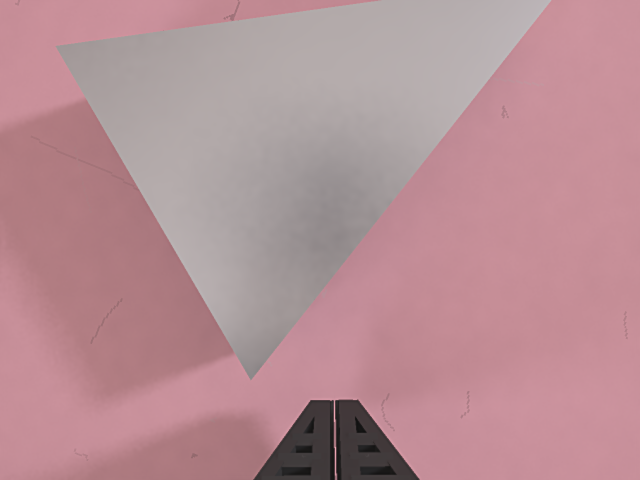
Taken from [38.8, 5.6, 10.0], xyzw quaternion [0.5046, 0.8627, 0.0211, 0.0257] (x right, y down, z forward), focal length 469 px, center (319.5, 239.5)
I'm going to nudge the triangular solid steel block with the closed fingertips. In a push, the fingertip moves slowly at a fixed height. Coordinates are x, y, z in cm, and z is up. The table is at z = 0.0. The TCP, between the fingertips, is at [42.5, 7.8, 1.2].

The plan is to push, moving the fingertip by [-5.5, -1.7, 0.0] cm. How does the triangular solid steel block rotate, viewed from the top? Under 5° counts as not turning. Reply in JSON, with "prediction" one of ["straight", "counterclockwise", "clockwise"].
{"prediction": "counterclockwise"}
